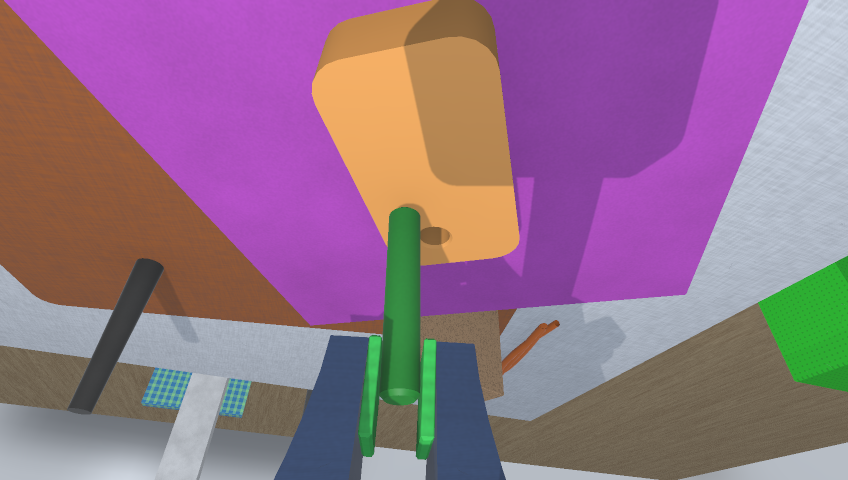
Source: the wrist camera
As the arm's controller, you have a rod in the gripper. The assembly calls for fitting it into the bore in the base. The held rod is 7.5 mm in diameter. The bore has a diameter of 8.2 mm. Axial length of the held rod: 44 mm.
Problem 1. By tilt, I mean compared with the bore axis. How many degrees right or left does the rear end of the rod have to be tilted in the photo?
2° left.

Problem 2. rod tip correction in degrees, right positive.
2

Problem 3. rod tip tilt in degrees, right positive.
-2

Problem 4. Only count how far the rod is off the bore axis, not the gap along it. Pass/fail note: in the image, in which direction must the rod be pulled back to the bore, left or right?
Right

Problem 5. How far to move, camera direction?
13 mm away from the camera.

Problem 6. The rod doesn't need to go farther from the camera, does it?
Yes, it does.

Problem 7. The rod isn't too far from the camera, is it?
No, it isn't.
